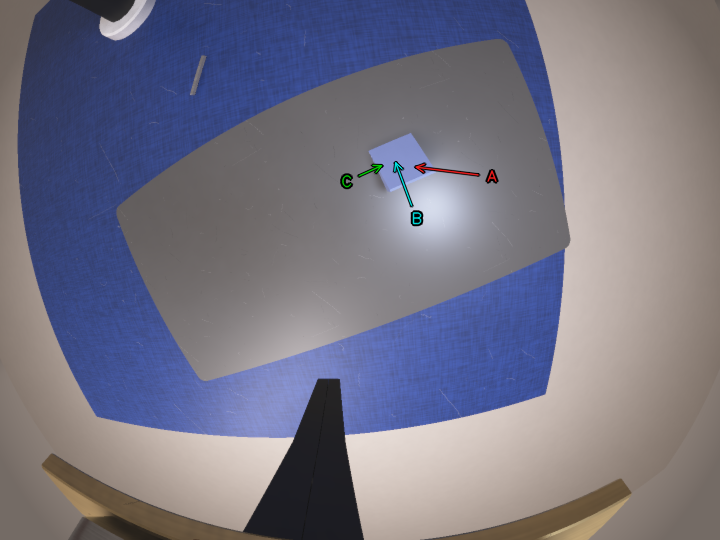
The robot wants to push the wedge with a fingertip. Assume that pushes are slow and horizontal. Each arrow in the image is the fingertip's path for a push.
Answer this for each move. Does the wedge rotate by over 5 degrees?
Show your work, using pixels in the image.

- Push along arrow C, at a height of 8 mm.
Center of mass: (403, 166)
Path: (358, 175) to (381, 165)
Looking along the push, its line passes 9 mm left of the center of mass.
Pushing on the left turns it clockwise.
Answer: Yes.
